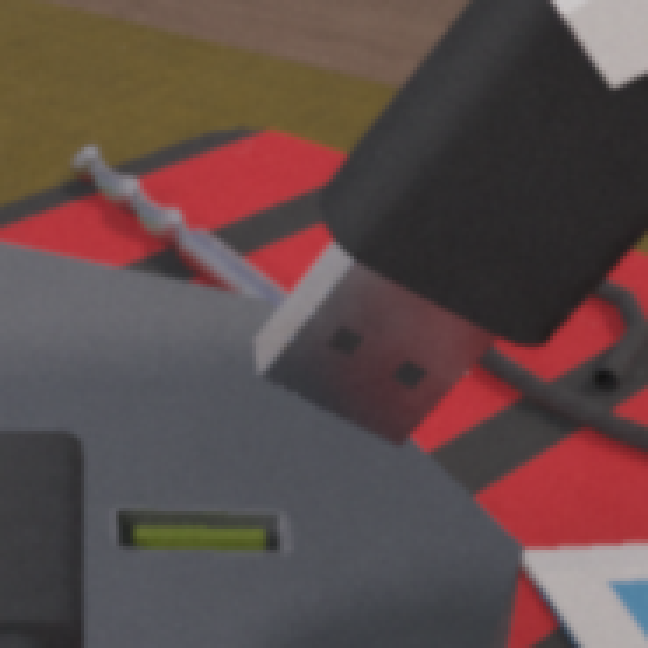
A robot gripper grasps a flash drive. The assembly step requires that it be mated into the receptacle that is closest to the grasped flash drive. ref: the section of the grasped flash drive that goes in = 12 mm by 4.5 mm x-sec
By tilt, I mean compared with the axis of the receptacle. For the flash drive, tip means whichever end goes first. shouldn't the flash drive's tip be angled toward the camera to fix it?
yes
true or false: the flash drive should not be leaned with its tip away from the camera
true
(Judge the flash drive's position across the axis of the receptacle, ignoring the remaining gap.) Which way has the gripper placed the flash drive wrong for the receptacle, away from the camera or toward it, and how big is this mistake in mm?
Toward the camera, 1.4 mm.
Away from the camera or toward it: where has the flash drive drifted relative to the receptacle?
Toward it
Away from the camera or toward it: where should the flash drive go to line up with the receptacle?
Away from it
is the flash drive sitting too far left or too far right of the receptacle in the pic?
too far right
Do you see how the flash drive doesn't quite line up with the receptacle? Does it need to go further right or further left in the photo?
It needs to go further left.
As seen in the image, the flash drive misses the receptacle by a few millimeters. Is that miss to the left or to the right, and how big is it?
To the right, 7.9 mm
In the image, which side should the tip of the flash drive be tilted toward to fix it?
Right
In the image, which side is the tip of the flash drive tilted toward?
Left
